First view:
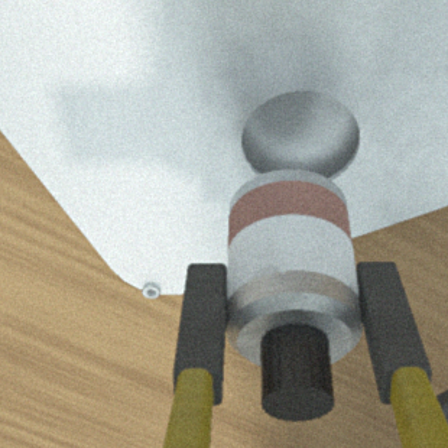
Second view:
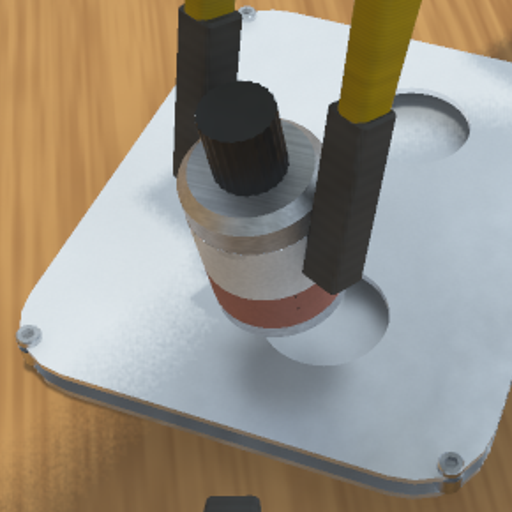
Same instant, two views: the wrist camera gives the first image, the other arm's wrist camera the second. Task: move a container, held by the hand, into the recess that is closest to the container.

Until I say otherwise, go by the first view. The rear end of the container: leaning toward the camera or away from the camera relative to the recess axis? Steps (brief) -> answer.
Leading end at (287, 204)
30 mm back along its center line: (293, 326)
If it were straight, that would be at (295, 311)
The difference has a component of 16.8 px away from the camera
At about 3.81 px/mm, that's 16.8 / 3.81 = 4.4 mm
Its rear end leans asin(4.4 / 30) = 8° that way, so its leading end points toward the camera
Answer: away
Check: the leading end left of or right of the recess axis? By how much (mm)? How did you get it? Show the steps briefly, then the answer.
Leading end at (287, 204), recess at (300, 142)
Gap along the axis ≈ 11.8 mm
Pushed straight in, it lands at (285, 170)
Its miss has a component of 17.8 px left
Scale that way ≈ 4.59 px/mm
Offset = 17.8 / 4.59 = 3.9 mm
Answer: left, 3.9 mm
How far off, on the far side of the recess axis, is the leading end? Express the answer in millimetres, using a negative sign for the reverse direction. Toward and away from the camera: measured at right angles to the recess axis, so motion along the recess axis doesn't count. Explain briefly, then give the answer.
The first view: leading end at (287, 204), recess at (300, 142)
The second view: leading end at (283, 286), recess at (324, 313)
Let g be the gap along the axis, d the offset away from the first view's camera, and s the offset to the right in the first view
s ≈ -3.9 mm
In the first view it looks 12.5 mm out along the axis: 0.57 g + 0.82 d + 0.02 s = 12.5
In the second view it looks 5.1 mm out along the axis: 0.63 g - 0.6 d - 0.5 s = 5.1
Solving: g = 11.8 mm, d = 7.1 mm
Answer: 7.1
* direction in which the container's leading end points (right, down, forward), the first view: [0.00, -0.72, 0.69]
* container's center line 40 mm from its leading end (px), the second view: (242, 136)
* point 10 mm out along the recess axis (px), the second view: (324, 279)
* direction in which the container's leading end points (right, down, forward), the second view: [0.09, 0.48, 0.87]
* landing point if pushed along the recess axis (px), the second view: (285, 325)
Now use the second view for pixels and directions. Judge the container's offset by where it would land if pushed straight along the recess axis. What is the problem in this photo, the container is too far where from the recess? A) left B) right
A
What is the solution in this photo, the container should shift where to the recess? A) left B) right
B
